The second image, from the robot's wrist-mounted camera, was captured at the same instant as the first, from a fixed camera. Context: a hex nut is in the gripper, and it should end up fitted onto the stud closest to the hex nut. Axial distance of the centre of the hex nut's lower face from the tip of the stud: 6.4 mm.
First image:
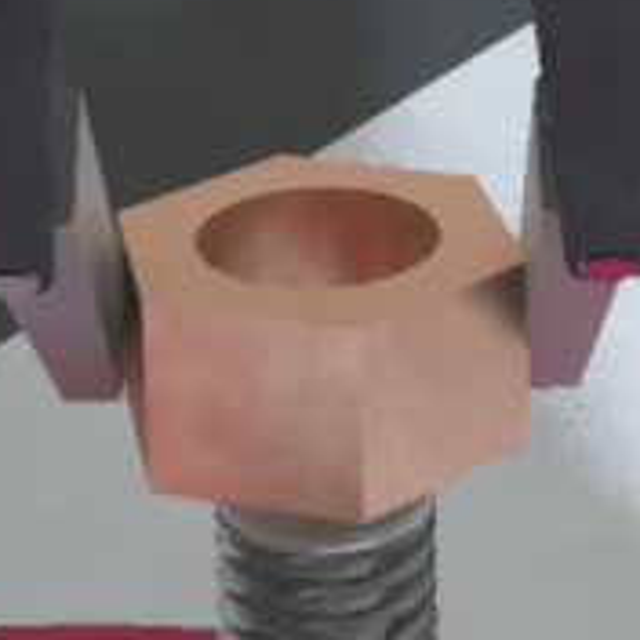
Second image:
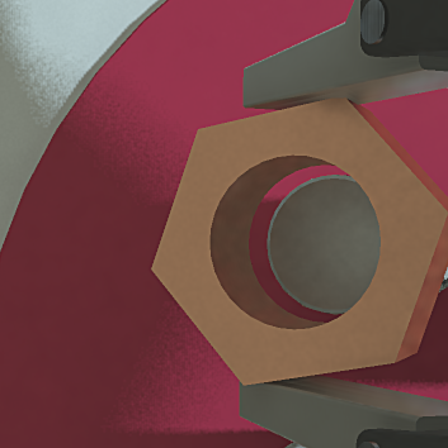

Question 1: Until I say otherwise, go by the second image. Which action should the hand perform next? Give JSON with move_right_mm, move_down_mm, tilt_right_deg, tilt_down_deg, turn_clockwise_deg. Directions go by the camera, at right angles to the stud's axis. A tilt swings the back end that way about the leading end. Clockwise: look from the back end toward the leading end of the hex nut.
{"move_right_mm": -0.2, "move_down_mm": 0.0, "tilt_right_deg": 0, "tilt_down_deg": 0, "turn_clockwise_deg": 0}
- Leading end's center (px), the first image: [322, 418]
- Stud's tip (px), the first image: [324, 484]
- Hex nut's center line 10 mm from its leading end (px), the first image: [319, 311]
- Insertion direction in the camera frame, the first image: [0.01, 0.97, 0.24]
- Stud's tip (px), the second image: [333, 243]
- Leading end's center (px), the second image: [324, 243]
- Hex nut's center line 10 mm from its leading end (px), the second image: [306, 242]
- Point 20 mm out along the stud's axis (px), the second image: [298, 242]
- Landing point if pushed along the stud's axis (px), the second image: [335, 244]
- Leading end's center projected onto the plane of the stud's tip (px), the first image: [324, 485]
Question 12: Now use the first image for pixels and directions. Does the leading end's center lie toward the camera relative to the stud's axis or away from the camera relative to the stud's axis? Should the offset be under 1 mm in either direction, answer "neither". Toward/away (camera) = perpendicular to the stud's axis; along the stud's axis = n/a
neither
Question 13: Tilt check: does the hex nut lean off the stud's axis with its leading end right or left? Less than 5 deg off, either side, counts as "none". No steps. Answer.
none
